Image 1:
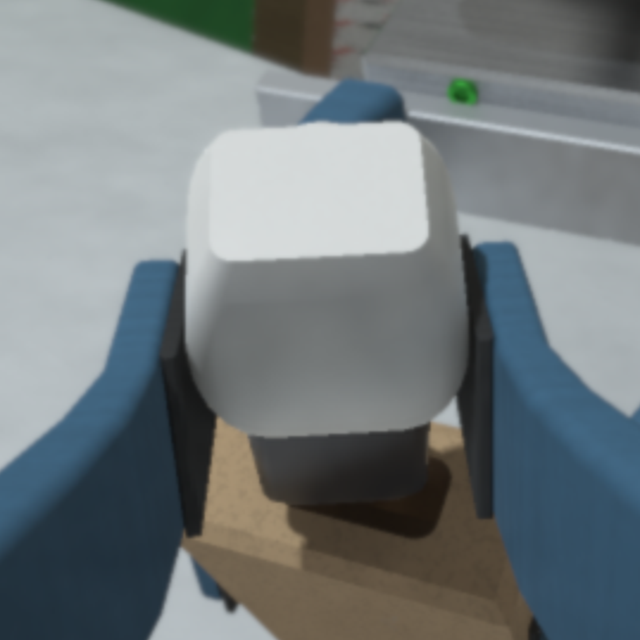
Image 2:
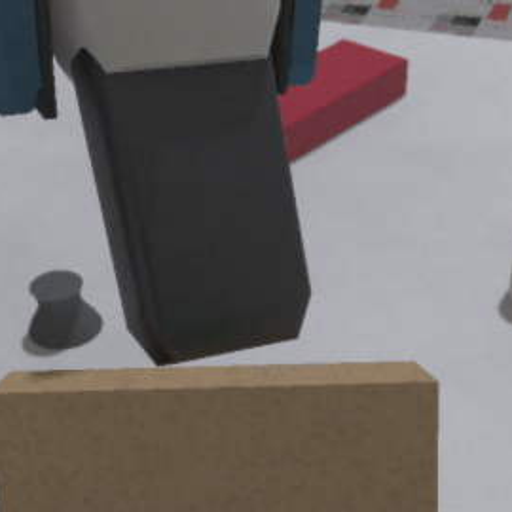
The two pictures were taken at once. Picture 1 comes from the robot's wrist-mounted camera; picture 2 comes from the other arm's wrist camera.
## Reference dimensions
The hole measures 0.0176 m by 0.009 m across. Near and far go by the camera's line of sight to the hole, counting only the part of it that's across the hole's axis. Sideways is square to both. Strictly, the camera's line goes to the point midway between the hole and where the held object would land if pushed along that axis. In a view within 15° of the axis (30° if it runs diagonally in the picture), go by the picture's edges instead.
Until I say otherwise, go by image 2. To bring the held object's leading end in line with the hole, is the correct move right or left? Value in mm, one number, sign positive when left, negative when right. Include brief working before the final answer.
Leading end at (227, 352), hole at (208, 367)
Gap along the axis ≈ 1.3 mm
Pushed straight in, it lands at (228, 366)
Its miss has a component of 20.1 px right
Scale that way ≈ 10.9 px/mm
Offset = 20.1 / 10.9 = 1.8 mm
Final answer: 1.8

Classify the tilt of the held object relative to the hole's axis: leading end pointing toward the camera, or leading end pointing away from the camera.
Away

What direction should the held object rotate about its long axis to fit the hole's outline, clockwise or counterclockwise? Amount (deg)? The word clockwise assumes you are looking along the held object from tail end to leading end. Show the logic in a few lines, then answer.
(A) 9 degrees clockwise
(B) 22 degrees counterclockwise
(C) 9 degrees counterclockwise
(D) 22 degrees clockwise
Across its leading end, its midline runs from (162, 365) to (289, 339)
Matched to the hole, that would run from (159, 365) to (296, 339)
So it's rolled about 22° counterclockwise
Final answer: D

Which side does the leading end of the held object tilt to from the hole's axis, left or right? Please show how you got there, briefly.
Leading end at (227, 352)
20 mm back along its center line: (182, 121)
If it were straight, that would be at (220, 119)
The difference has a component of 37.6 px left
At about 11.47 px/mm, that's 37.6 / 11.47 = 3.3 mm
Its tail end leans asin(3.3 / 20) = 9° that way, so its leading end points right
Final answer: Right

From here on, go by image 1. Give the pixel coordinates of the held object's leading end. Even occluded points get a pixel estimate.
(344, 474)

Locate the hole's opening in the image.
(363, 482)

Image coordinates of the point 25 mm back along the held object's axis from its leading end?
(334, 369)

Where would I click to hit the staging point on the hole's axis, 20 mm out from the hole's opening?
(321, 403)

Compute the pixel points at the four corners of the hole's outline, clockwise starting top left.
(300, 424), (457, 463), (431, 544), (270, 501)

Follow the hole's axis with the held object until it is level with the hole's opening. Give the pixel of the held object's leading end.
(347, 478)

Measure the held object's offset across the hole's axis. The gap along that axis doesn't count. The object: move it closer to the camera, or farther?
Closer
